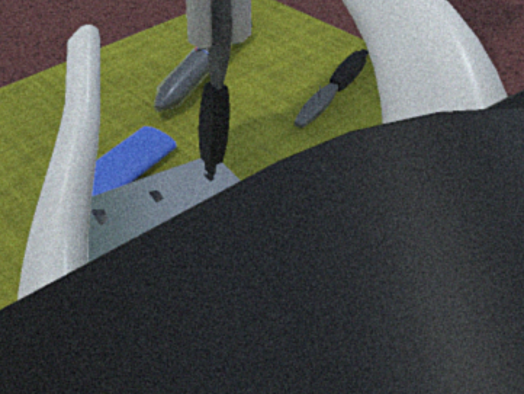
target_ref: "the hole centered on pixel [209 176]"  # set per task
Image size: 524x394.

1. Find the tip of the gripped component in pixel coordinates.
(210, 172)
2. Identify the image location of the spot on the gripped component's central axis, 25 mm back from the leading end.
(214, 116)
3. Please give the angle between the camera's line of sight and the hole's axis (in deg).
51.1
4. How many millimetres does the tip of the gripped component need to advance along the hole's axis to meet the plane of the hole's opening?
11.8 mm
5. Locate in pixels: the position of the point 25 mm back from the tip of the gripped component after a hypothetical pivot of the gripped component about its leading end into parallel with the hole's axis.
(209, 111)
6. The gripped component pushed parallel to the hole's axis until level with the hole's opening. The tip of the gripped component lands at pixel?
(211, 199)
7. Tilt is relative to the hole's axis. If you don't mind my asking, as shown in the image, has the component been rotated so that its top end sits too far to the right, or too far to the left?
Its top end sits 3.3° too far to the right.
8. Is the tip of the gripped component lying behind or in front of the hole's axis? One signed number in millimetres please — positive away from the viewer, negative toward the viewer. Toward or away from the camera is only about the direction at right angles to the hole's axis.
-12.2
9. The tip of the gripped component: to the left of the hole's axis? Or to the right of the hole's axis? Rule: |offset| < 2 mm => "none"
none
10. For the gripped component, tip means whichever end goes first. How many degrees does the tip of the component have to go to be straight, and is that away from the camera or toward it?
5.9°, toward the camera
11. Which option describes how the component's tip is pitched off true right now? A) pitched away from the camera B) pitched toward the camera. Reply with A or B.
A
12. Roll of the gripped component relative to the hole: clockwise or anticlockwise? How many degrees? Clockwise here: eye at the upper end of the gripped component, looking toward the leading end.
Can't tell exactly from this view: somewhere between 32.0° clockwise and 9.0° anticlockwise. A closer look or another angle would help.
